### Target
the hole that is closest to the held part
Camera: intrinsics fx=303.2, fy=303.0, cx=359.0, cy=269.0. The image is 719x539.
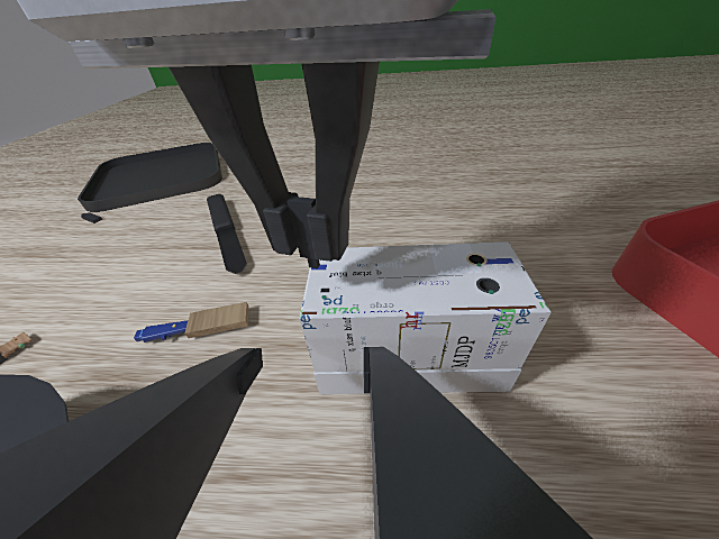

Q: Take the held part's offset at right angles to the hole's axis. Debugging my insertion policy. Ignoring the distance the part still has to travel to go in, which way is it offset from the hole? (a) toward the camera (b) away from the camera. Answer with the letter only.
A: a
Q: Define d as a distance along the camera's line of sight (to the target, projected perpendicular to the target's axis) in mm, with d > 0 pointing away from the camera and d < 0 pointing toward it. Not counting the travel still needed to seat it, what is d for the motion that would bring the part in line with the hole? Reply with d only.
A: 3.3
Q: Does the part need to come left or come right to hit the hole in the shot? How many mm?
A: Right, 2.2 mm
